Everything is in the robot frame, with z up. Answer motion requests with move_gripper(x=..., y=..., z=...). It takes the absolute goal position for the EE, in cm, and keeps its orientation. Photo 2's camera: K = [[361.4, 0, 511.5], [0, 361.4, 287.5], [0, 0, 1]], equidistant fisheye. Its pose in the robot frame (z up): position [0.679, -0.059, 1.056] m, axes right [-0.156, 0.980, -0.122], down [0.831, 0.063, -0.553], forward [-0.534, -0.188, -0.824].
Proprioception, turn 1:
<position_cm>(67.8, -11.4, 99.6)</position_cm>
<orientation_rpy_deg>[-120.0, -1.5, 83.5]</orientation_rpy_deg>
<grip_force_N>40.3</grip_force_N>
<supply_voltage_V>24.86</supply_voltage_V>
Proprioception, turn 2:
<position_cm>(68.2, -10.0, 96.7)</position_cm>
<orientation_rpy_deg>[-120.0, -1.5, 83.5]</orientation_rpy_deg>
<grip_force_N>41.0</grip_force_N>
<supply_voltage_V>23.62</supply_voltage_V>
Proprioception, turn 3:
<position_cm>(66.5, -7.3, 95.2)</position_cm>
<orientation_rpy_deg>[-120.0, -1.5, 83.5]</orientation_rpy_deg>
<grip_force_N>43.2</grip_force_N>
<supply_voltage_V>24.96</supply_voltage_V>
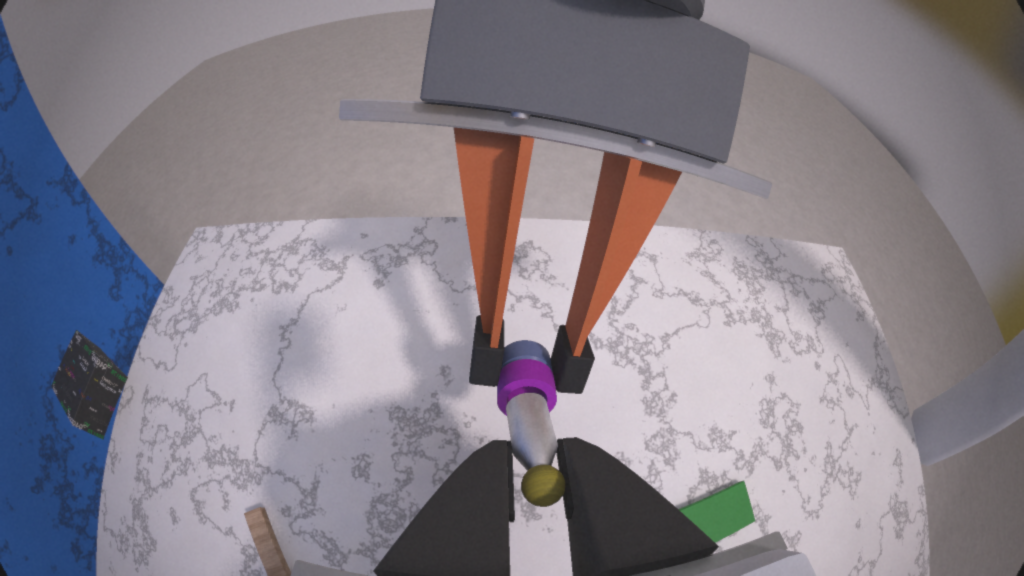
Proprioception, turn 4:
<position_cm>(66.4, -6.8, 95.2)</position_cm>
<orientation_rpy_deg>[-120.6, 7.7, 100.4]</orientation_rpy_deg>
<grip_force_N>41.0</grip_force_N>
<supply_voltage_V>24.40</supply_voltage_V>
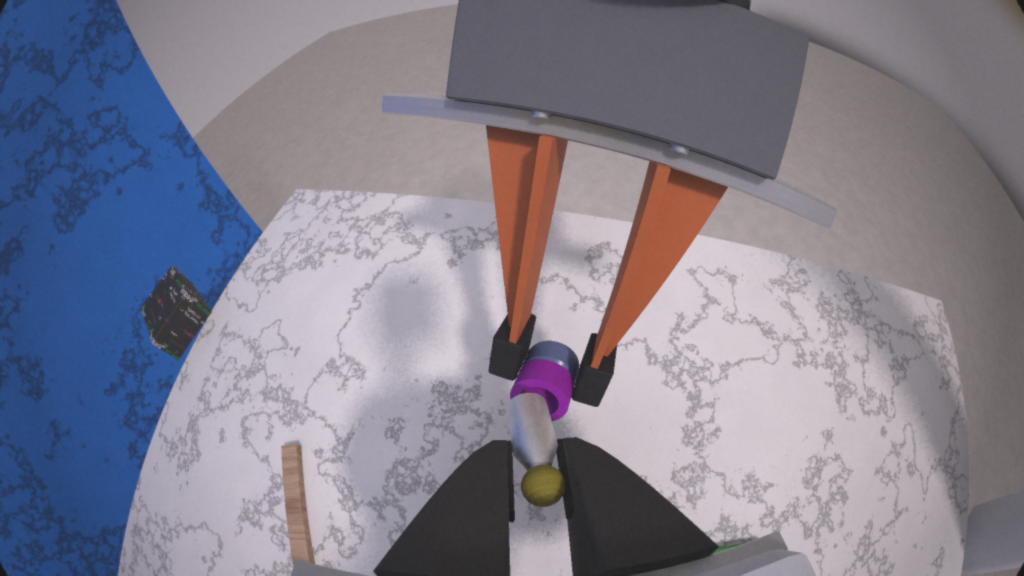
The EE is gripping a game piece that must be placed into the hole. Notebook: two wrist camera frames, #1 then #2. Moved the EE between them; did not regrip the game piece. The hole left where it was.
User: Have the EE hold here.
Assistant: move_gripper(x=66.4, y=-6.8, z=95.2)

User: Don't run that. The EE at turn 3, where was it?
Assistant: (66.5, -7.3, 95.2)

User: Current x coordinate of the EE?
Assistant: 66.4 cm
